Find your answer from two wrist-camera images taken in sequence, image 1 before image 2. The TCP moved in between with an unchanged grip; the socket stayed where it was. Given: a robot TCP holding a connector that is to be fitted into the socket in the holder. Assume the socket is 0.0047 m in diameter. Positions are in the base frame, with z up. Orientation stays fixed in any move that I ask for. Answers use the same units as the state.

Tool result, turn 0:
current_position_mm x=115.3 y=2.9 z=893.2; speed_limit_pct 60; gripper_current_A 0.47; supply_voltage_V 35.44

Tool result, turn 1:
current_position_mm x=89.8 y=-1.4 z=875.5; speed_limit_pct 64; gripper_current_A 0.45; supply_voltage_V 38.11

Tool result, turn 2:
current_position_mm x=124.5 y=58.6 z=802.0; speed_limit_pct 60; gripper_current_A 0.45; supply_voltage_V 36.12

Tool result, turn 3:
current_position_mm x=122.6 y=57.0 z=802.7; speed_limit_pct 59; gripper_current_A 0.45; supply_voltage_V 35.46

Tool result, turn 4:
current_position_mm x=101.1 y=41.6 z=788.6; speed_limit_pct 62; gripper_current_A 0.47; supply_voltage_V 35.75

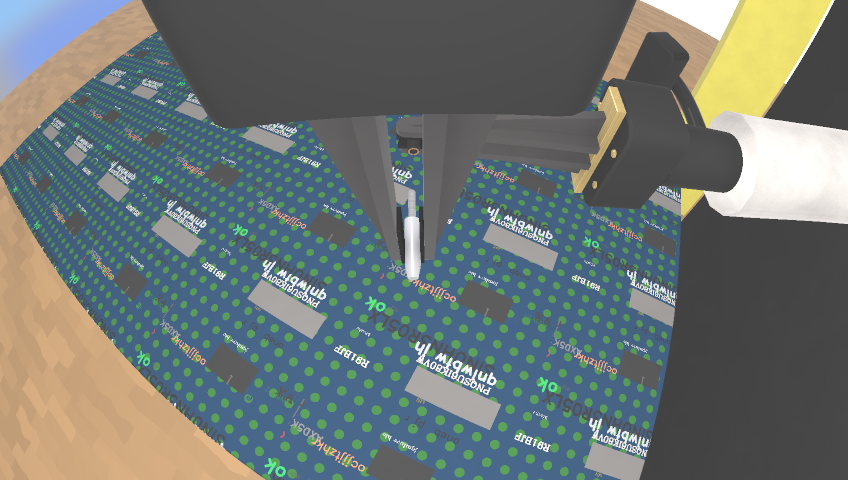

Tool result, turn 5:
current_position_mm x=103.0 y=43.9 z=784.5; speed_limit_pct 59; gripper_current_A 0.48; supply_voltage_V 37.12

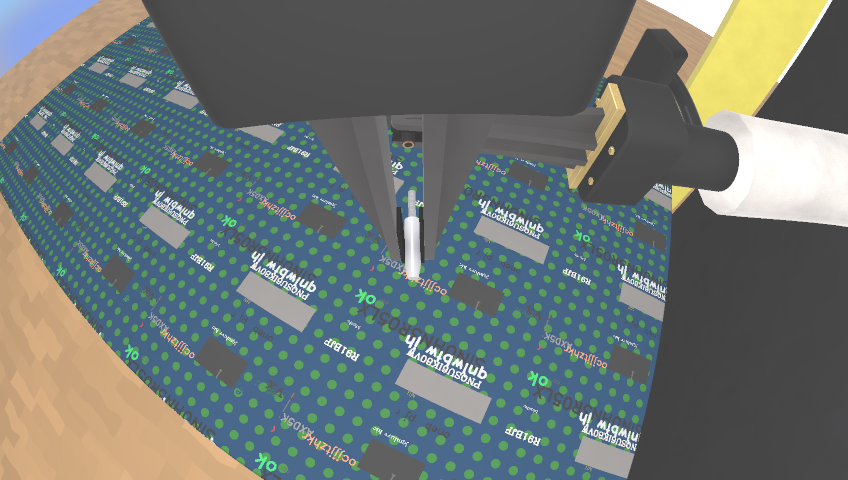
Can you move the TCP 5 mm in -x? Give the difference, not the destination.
x=-5.0 y=0.0 z=0.0
